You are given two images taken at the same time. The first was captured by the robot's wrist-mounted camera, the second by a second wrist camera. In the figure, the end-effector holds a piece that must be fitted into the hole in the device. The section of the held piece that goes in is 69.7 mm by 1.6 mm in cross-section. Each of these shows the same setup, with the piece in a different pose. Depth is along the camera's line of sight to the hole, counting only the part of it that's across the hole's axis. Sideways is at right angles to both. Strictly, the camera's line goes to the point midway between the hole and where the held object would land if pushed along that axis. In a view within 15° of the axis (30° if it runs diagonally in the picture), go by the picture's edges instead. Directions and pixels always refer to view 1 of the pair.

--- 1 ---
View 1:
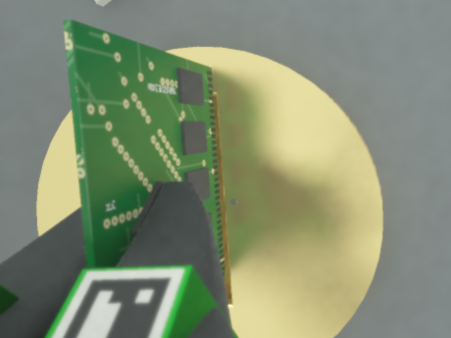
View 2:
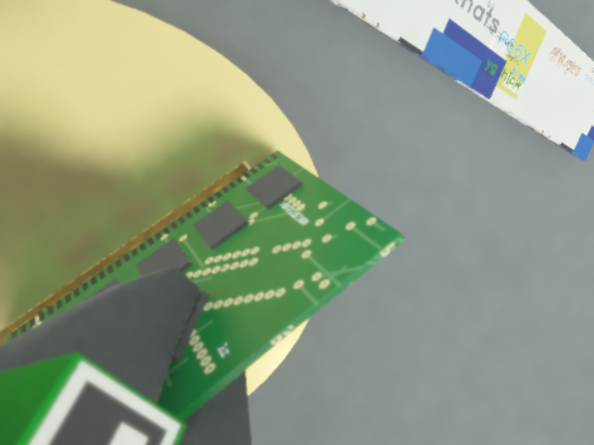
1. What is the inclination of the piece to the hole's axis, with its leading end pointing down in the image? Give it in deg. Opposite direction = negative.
0
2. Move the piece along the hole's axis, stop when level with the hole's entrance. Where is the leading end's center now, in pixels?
(217, 174)

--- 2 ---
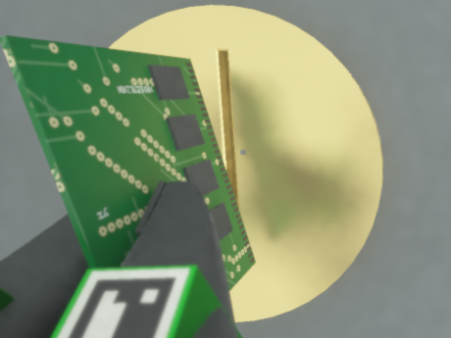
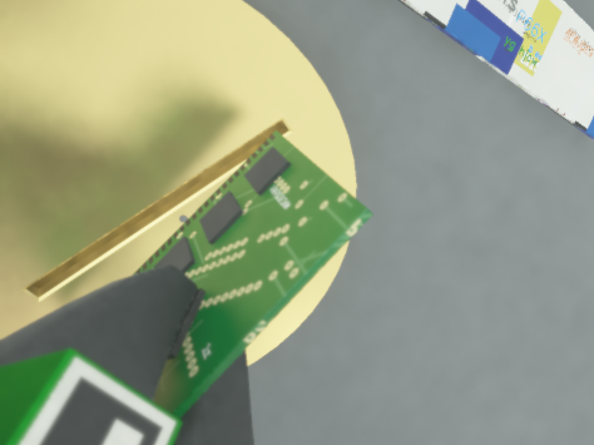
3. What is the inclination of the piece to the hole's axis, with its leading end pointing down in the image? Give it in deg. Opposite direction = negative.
-3
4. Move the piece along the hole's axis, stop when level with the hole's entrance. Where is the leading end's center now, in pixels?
(237, 161)
